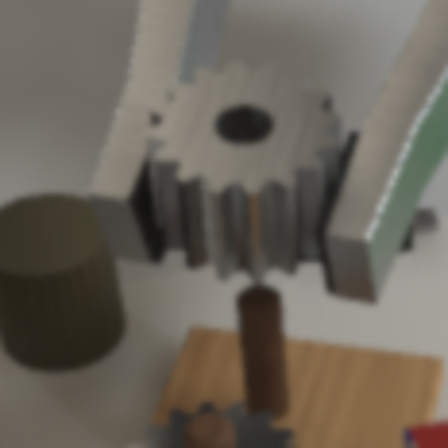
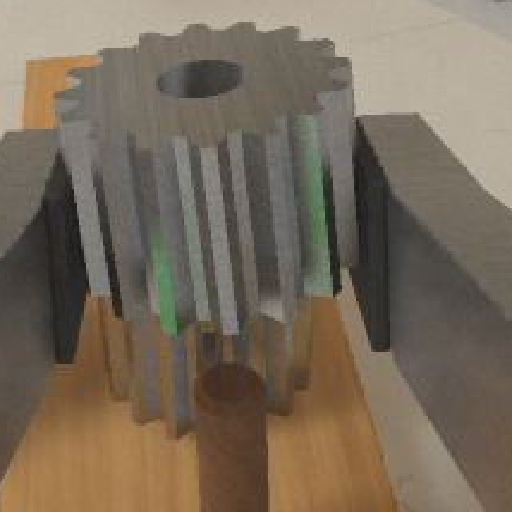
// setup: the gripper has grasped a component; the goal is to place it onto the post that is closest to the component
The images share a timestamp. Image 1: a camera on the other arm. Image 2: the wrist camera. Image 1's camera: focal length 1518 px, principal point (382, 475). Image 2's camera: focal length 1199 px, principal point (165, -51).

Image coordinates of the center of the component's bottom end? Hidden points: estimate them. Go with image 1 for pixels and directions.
(249, 215)
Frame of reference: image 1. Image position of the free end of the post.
(258, 294)
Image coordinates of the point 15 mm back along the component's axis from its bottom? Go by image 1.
(245, 155)
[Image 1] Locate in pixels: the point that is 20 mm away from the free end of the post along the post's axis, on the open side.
(251, 213)
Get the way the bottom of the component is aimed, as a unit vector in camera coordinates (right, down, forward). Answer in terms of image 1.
[-0.03, 0.58, 0.82]
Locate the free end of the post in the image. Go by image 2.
(228, 382)
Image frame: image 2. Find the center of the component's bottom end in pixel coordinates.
(222, 247)
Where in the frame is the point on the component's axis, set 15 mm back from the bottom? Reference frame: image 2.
(208, 135)
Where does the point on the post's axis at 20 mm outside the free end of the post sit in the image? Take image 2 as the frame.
(223, 256)
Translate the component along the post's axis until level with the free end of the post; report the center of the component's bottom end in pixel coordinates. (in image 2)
(227, 375)
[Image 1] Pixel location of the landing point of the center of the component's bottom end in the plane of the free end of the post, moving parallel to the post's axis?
(256, 298)
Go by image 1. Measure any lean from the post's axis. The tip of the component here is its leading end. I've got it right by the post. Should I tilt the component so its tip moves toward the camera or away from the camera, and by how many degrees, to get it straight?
Tip toward the camera, 8°
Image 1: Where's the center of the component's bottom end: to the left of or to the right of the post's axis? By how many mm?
0 mm
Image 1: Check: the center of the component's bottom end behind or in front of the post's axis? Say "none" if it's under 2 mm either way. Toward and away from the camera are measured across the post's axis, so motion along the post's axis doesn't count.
none
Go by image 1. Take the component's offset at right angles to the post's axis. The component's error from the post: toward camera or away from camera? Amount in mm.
Toward camera, 1 mm.
